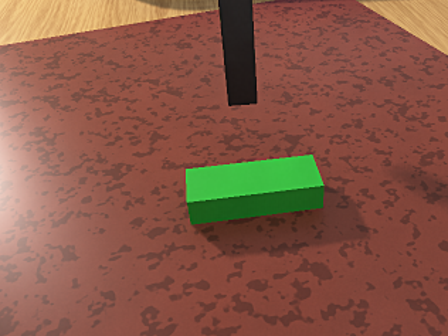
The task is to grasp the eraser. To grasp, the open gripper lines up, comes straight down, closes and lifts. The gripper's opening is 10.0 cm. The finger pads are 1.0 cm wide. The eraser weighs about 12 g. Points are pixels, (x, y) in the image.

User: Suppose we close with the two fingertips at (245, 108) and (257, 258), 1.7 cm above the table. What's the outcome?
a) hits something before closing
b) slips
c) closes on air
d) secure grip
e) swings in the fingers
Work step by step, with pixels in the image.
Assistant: Way in: clear.
Between the pads: nothing. They close 0.4 cm short of it.
Answer: c
